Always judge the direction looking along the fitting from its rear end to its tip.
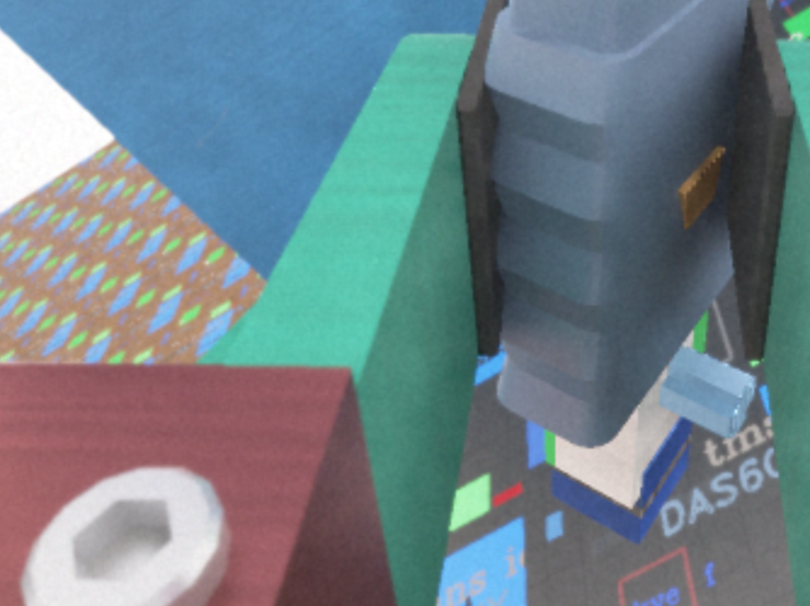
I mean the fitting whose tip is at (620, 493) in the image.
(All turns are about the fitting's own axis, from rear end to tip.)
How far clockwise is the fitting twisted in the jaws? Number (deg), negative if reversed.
+30

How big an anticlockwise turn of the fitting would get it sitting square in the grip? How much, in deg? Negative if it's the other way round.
+30

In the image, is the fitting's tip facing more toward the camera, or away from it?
away
